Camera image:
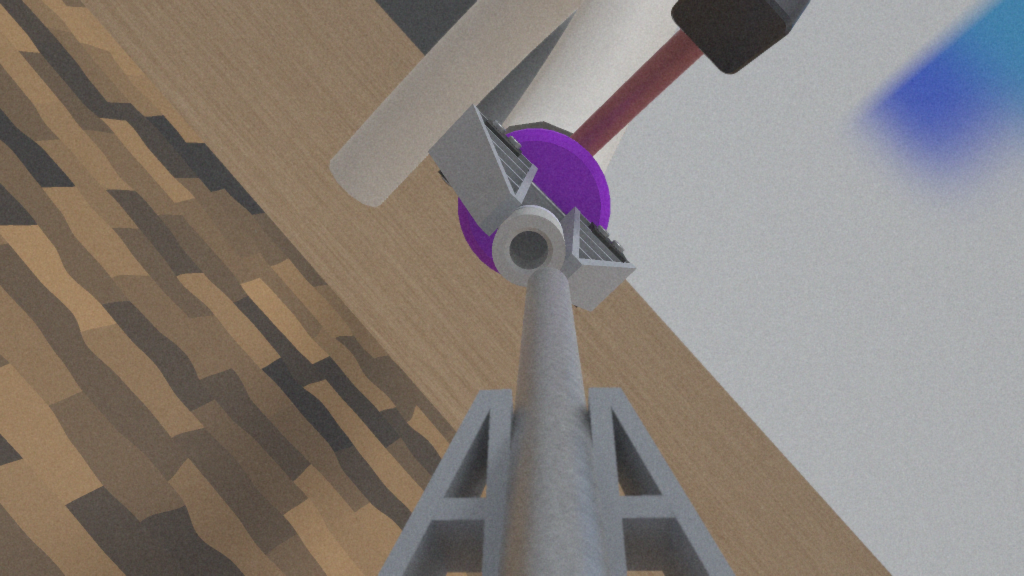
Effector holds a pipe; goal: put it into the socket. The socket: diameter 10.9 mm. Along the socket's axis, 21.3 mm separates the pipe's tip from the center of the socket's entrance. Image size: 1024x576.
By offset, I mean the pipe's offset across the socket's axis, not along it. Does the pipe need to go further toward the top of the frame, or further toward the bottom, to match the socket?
Further toward the top
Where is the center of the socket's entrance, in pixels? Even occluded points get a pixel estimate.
(528, 251)
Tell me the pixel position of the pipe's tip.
(547, 287)
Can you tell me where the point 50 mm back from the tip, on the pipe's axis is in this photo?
(549, 347)
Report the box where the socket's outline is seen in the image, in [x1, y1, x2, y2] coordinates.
[509, 231, 548, 270]
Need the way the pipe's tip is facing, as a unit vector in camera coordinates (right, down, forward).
[0.03, -0.22, 0.97]
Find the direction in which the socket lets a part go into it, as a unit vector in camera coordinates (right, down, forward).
[0.03, -0.22, 0.97]
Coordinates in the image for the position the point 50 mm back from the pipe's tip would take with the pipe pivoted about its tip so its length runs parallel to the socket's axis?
(549, 347)
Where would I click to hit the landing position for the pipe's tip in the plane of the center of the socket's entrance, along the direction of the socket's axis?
(547, 270)
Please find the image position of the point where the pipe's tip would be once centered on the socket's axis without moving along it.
(527, 266)
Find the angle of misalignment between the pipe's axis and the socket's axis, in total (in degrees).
0°
